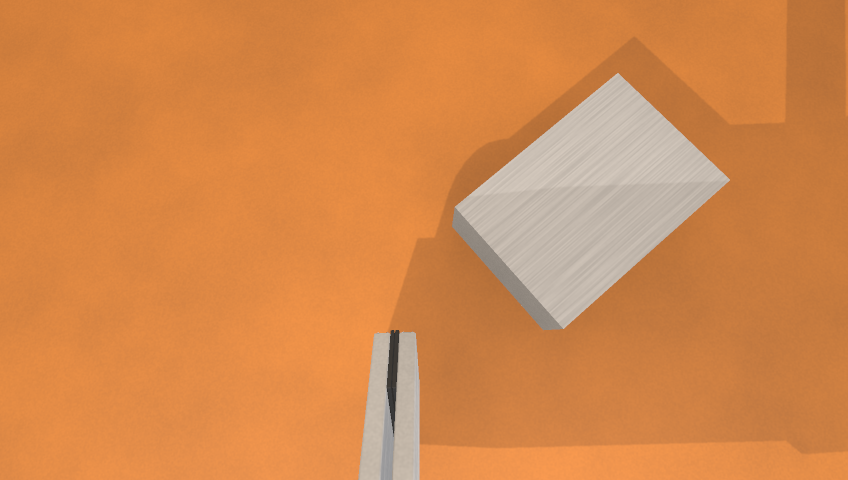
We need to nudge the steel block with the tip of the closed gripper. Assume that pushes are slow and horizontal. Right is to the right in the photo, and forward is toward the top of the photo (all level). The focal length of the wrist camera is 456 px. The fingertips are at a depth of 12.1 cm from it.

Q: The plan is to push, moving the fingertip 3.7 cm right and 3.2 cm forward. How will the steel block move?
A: It slides along with almost no turn.

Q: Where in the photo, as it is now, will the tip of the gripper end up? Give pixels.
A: (531, 238)

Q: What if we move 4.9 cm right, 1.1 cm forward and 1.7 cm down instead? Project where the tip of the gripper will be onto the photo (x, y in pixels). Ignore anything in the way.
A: (565, 319)

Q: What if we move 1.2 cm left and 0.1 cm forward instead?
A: (354, 356)

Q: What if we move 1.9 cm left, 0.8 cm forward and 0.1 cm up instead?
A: (326, 327)
